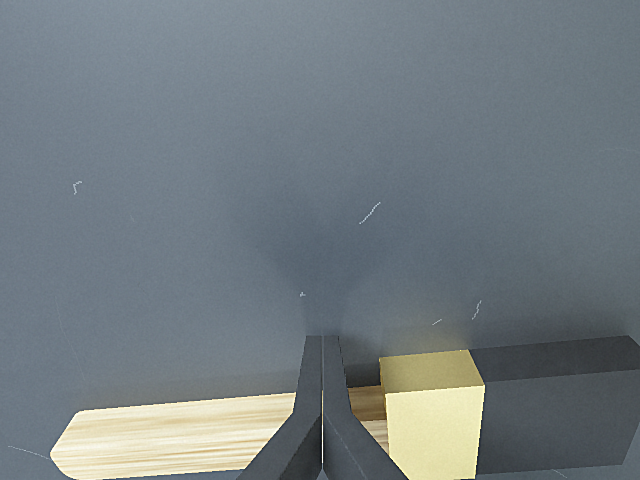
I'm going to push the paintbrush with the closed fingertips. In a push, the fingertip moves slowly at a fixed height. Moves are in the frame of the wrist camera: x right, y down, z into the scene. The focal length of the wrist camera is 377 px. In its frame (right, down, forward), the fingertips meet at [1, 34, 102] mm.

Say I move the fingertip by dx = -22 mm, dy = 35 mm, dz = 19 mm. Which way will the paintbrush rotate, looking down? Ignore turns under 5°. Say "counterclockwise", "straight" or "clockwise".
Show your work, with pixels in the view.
The push goes from [322, 363] to [252, 453].
In the view, it goes mostly down.
The center of mass is at [383, 422]. Projected to the push's height, it's at [384, 427].
The push's line passes left of the center of mass.
Pushing down, left of the center of mass, turns it counterclockwise.
Answer: counterclockwise

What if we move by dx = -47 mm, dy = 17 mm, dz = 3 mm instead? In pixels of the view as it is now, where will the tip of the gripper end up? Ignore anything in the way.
[155, 420]
